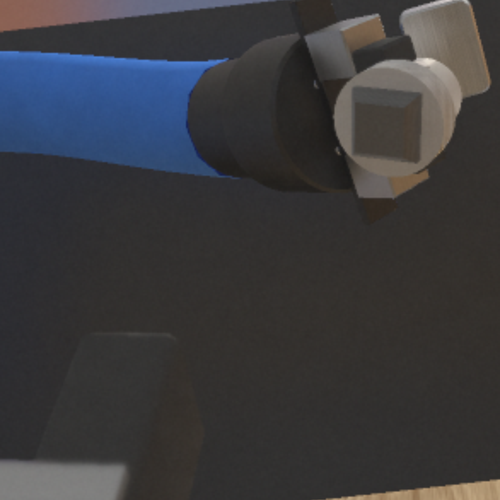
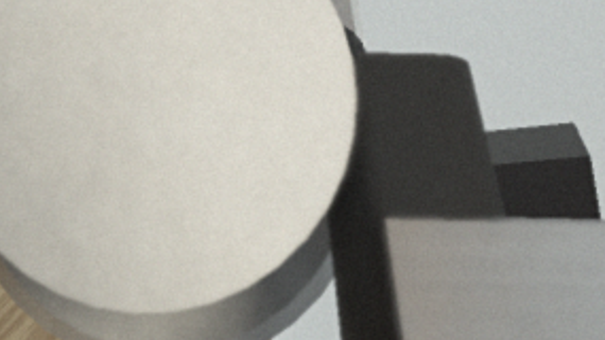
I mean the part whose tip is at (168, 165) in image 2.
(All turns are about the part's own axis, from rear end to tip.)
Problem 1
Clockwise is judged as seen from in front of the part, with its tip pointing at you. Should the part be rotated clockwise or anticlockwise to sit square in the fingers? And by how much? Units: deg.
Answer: anticlockwise, 19 deg

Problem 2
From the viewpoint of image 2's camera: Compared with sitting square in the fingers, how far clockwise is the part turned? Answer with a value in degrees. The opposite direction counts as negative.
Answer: -19

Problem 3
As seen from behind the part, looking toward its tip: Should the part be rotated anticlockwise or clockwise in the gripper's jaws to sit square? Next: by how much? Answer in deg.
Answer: clockwise, 19 deg

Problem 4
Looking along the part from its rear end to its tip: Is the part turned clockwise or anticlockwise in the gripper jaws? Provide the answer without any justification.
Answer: anticlockwise
